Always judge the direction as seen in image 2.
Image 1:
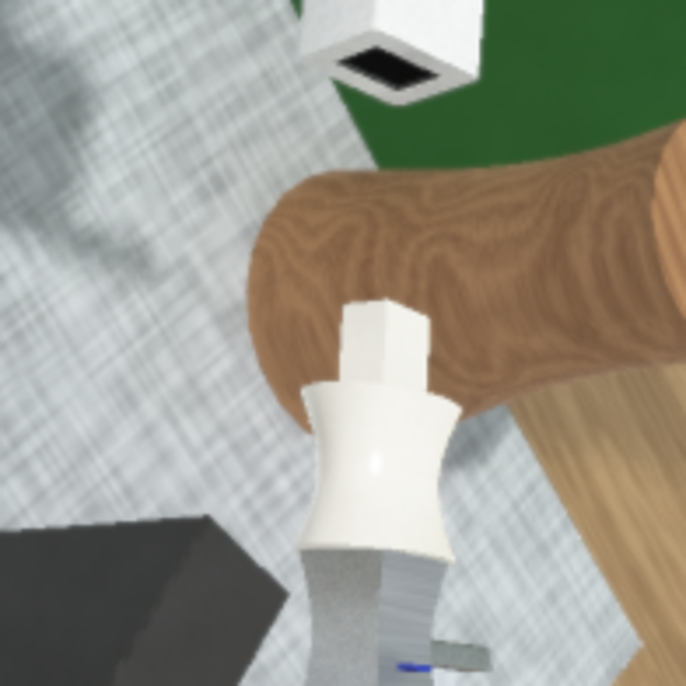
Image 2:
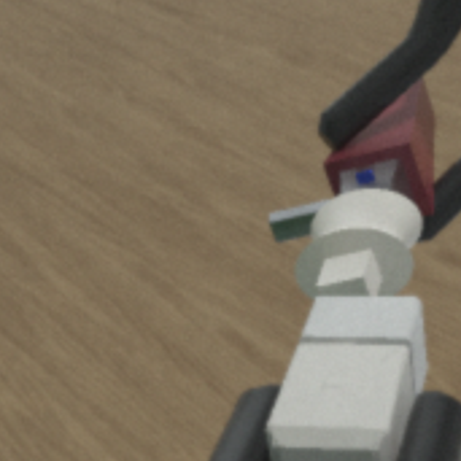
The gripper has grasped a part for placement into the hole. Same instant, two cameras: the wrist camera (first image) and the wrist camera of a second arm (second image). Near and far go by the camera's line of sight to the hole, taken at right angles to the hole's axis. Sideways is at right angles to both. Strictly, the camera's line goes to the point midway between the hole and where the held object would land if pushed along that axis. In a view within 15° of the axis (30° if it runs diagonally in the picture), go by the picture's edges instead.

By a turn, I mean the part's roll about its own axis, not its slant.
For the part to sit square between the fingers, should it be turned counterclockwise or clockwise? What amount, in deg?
counterclockwise, 21°
